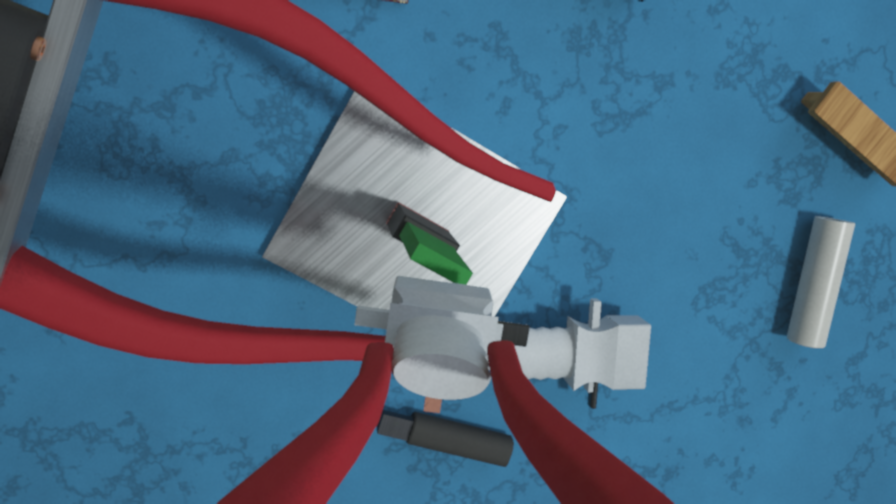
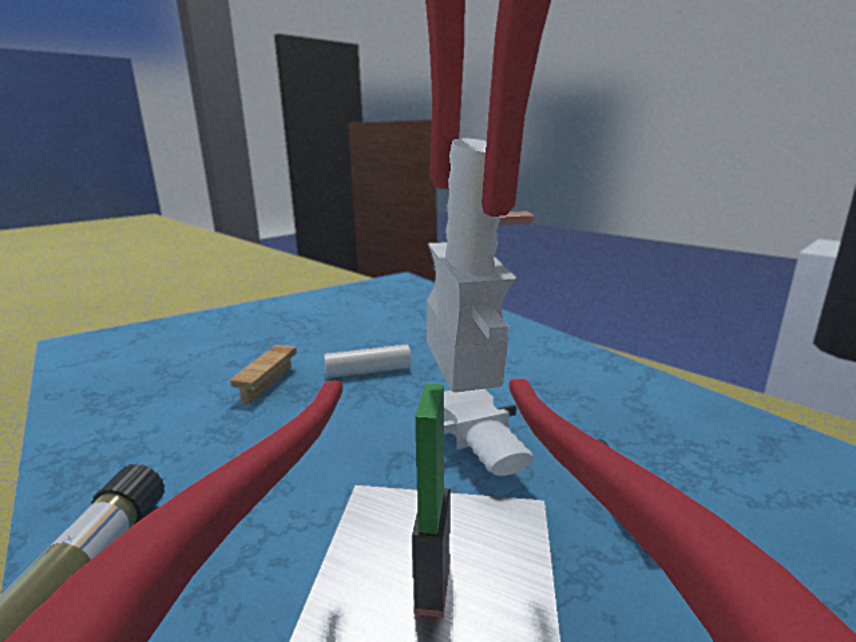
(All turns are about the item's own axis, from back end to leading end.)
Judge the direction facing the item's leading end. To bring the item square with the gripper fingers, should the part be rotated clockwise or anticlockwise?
Clockwise

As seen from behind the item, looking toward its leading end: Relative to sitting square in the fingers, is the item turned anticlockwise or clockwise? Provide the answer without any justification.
Clockwise

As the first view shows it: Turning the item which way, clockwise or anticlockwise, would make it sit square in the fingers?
Anticlockwise

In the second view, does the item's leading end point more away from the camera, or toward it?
Away

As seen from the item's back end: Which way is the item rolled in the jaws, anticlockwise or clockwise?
Clockwise
